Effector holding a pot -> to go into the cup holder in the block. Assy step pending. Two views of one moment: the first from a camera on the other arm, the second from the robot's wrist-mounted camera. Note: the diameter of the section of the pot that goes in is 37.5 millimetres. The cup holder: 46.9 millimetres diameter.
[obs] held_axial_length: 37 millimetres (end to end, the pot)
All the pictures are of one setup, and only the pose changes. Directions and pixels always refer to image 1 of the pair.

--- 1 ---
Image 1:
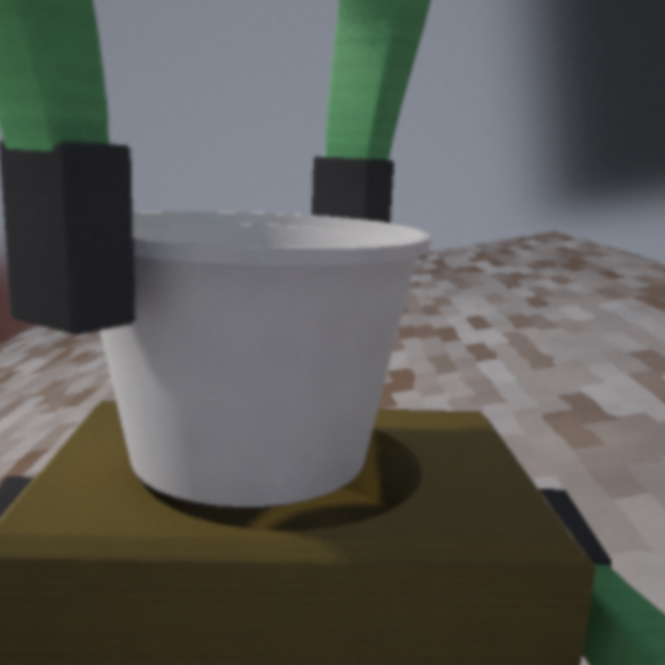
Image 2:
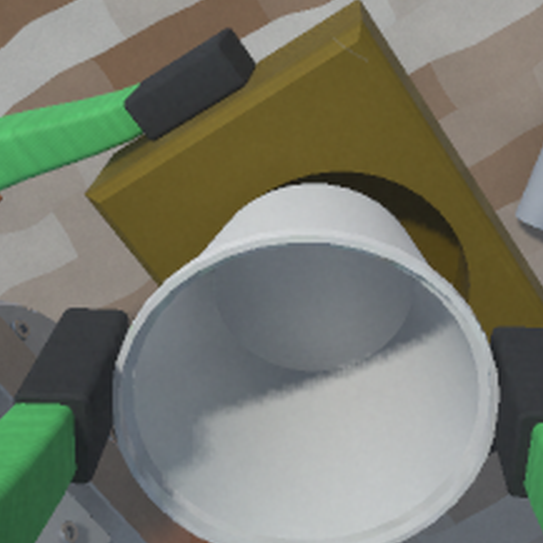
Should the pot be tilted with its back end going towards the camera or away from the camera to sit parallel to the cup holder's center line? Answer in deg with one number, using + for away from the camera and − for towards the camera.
0

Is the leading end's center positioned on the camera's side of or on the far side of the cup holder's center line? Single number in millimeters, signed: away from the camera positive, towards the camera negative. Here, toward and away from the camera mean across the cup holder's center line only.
-1.9

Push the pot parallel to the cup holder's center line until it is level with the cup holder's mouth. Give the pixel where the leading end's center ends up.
(249, 465)

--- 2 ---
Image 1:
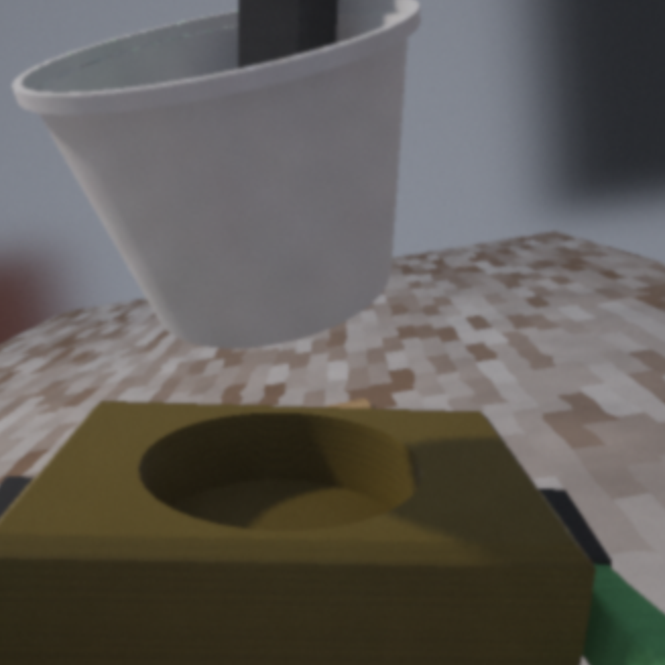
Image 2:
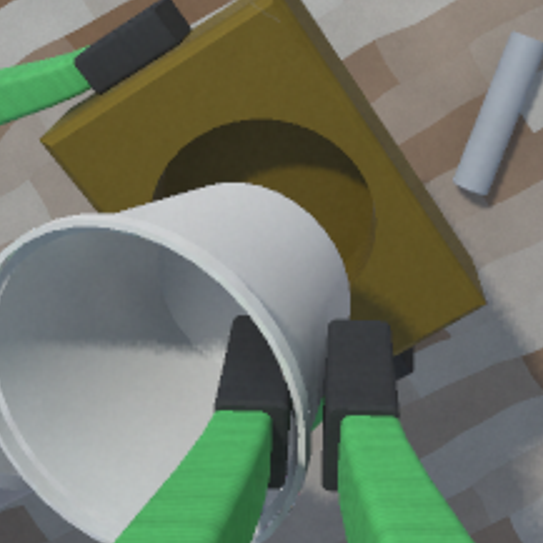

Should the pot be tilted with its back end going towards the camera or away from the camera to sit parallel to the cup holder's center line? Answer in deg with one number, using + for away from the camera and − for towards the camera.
17

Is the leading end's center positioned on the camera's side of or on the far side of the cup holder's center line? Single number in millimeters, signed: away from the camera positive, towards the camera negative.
1.6

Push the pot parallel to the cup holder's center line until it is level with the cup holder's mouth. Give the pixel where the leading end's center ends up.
(270, 456)

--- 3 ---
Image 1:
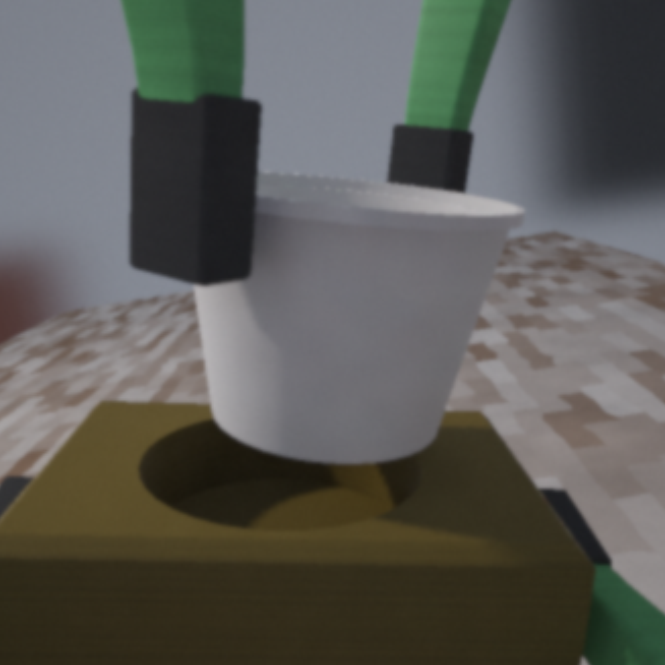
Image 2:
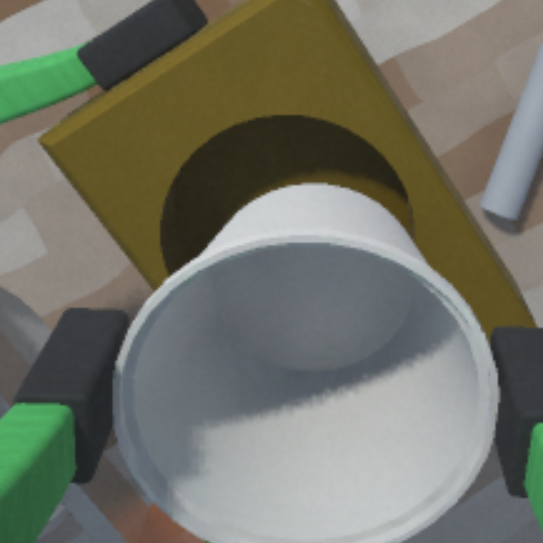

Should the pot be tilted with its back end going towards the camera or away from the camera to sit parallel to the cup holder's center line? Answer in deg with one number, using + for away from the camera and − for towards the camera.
2

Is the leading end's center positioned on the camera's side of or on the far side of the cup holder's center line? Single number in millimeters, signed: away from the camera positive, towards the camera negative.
1.5

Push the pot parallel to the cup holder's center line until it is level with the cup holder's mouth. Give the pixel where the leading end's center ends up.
(323, 458)

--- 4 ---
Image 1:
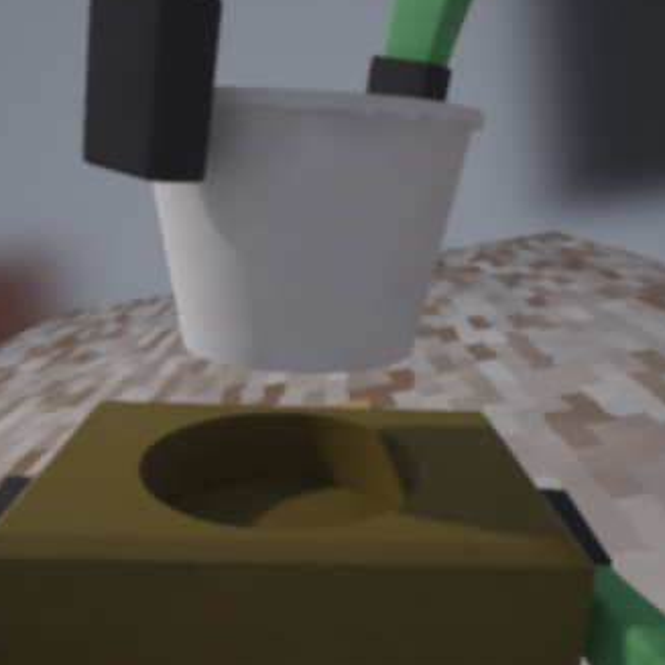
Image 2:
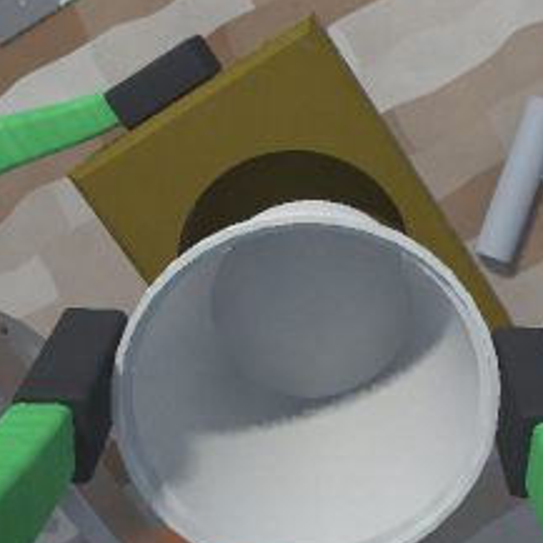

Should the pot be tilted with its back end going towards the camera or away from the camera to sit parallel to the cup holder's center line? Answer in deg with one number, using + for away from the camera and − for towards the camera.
0

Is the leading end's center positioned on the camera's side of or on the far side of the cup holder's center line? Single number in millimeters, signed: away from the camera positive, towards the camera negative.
3.1

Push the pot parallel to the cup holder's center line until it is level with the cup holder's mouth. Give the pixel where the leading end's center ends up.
(295, 453)

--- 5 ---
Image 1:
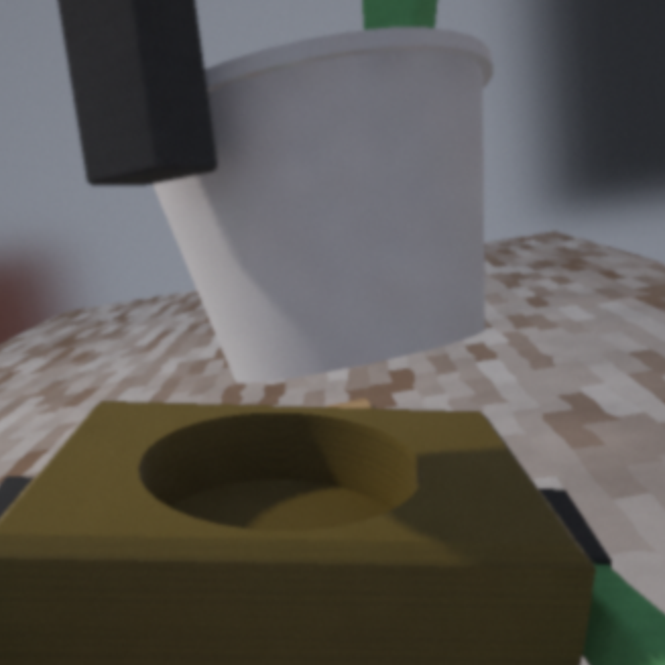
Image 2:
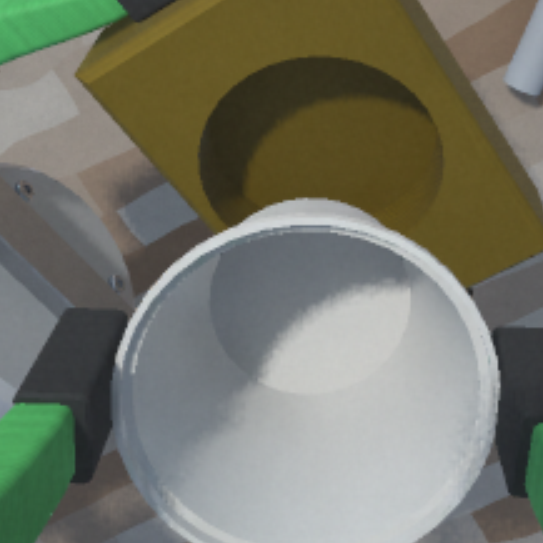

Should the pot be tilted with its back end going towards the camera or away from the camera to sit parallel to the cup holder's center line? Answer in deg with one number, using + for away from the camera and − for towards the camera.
-11

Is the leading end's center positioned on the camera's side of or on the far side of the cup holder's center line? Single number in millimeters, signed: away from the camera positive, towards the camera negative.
-8.5

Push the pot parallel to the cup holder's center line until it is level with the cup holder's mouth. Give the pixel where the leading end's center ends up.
(351, 485)
